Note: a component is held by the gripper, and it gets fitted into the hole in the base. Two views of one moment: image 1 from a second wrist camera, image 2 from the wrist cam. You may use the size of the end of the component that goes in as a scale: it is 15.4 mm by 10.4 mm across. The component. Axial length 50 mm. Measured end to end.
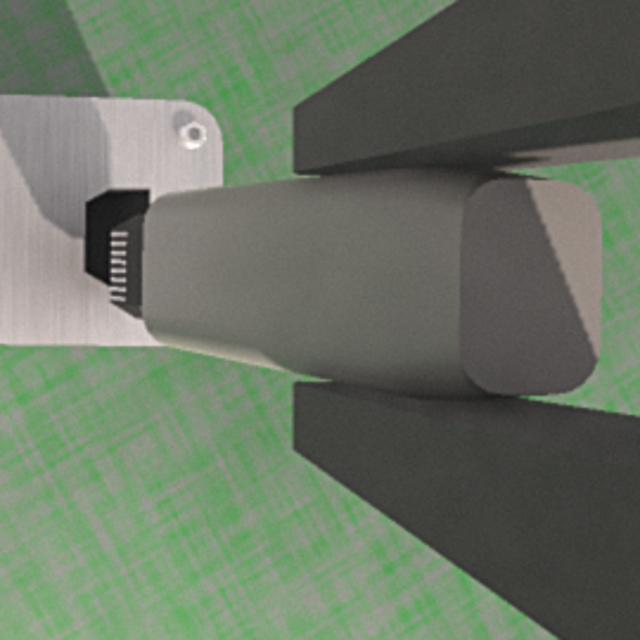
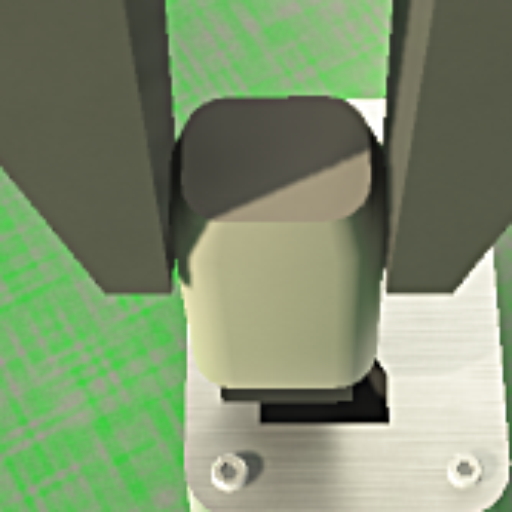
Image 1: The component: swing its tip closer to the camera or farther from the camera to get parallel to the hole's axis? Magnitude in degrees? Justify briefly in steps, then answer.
If it were straight, the component would be seen about 31° from end-on
It's seen about 34° from end-on
Its tail end leans 34 - 31 = 3° farther from the camera, so its tip points closer to the camera
Final answer: 3° farther
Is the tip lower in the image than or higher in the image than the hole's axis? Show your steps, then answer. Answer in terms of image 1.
Tip at (142, 266), hole at (117, 237)
Gap along the axis ≈ 6.6 mm
Pushed straight in, it lands at (118, 266)
Its miss has a component of 28.2 px down in the image
Scale that way ≈ 6.34 px/mm
Offset = 28.2 / 6.34 = 4.4 mm
Final answer: lower
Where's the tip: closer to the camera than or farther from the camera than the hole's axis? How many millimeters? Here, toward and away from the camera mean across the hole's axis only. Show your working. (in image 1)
Image 1: tip at (142, 266), hole at (117, 237)
Image 2: tip at (287, 361), hole at (323, 383)
Let g be the gap along the axis, d the offset away from image 1's camera, and s the offset downward in image 1
s ≈ 4.5 mm
In image 1 it looks 3.1 mm out along the axis: 0.49 g + 0.87 d - 0.03 s = 3.1
In image 2 it looks 2.4 mm out along the axis: 0.41 g - 0.91 d - 0.08 s = 2.4
Solving: g = 6.7 mm, d = 0.0 mm
Final answer: 0.0 mm
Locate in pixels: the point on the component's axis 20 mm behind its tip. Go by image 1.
(246, 272)
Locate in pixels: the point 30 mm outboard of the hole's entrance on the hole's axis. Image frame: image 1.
(258, 231)
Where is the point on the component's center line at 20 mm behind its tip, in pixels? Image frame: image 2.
(283, 292)
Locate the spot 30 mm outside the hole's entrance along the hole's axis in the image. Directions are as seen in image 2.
(328, 267)
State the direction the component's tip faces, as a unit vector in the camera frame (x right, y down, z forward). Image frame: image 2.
[0.03, 0.45, 0.89]
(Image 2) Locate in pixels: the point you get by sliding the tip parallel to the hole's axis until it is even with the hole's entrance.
(287, 384)
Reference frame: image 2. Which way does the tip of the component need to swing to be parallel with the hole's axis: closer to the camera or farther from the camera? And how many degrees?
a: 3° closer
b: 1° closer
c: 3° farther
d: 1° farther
a
